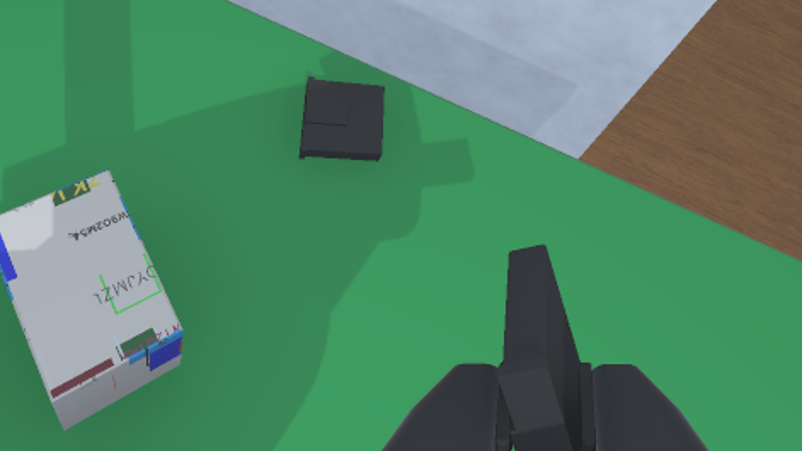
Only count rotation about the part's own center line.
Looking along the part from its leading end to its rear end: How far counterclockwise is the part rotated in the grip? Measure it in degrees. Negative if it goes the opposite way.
-14

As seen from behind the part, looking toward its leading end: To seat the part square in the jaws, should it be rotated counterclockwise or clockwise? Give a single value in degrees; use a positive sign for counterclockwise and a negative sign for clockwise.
-14

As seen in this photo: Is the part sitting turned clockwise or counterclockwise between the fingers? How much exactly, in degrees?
14° counterclockwise

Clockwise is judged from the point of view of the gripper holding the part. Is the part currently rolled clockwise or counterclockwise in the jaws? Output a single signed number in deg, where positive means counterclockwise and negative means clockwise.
14
